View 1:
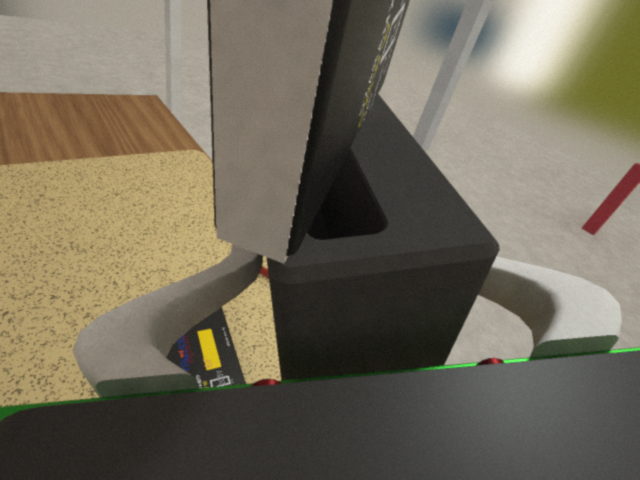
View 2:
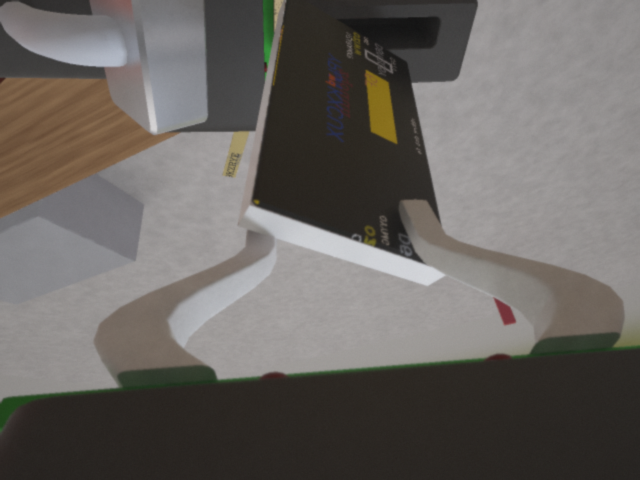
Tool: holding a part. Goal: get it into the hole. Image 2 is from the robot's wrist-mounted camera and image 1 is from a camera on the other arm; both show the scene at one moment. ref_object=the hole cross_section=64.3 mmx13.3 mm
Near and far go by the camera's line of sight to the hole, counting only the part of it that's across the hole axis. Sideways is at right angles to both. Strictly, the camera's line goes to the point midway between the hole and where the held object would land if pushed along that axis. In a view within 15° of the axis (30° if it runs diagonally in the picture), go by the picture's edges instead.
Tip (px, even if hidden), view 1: (324, 136)
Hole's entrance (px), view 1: (314, 140)
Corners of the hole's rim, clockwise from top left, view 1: (272, 89), (318, 87), (389, 230), (308, 239)
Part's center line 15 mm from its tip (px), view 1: (342, 51)
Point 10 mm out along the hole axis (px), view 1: (315, 95)
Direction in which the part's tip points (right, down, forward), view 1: [-0.19, 0.67, 0.72]
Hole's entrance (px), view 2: (371, 34)
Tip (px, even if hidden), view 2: (346, 39)
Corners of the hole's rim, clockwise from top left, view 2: (301, 20), (441, 16), (435, 47), (302, 51)
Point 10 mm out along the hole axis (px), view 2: (375, 41)
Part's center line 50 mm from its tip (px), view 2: (348, 107)
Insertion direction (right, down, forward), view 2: [-0.08, -0.72, 0.69]
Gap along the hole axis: 7.3 mm
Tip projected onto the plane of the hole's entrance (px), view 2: (344, 34)
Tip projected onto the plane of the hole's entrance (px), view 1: (323, 170)

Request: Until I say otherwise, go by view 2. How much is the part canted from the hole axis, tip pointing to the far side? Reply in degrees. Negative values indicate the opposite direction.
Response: -5

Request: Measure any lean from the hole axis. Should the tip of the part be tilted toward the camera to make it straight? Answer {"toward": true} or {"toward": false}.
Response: {"toward": false}

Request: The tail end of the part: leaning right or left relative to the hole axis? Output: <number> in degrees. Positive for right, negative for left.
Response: -10

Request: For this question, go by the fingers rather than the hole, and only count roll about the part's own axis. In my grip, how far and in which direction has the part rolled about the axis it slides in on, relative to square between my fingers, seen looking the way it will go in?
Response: 28° clockwise

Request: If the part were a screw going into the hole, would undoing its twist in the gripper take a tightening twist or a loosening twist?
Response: It would take a loosening twist of 28 degrees.

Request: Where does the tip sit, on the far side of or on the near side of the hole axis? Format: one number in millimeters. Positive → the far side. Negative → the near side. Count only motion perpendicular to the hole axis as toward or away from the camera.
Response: -6.9

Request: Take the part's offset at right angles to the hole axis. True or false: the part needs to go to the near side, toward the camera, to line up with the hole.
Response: False

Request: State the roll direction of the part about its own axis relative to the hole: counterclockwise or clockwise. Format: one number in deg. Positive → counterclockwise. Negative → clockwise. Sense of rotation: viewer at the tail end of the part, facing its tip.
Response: -28

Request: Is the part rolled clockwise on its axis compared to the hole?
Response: Yes

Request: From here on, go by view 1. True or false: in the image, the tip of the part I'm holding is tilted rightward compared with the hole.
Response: False

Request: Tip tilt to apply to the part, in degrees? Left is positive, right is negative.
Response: -10°

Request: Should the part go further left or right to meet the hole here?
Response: left
